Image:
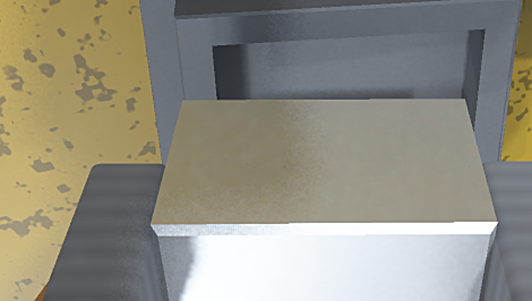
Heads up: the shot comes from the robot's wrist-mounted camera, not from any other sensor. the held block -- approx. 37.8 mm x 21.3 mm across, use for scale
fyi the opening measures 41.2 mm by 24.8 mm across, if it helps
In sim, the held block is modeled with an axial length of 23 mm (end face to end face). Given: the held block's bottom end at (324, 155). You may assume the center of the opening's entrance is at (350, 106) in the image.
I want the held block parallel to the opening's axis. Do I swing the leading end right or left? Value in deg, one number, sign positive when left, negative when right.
7

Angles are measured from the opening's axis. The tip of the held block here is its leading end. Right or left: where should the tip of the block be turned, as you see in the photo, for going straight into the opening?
left

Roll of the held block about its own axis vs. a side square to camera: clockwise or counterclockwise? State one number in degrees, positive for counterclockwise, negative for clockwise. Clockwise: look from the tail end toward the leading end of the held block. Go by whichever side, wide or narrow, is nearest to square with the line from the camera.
0

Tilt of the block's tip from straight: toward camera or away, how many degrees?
Toward, 3°

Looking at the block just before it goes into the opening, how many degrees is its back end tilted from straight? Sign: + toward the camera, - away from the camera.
-3°
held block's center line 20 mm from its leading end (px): (324, 269)
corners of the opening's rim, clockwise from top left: (211, 45), (485, 29), (470, 158), (224, 178)
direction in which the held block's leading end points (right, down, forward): [-0.01, -0.54, 0.84]
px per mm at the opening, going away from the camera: 5.2
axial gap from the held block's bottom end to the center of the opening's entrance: 12 mm
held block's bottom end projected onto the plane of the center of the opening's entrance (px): (315, 108)
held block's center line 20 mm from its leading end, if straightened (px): (343, 259)
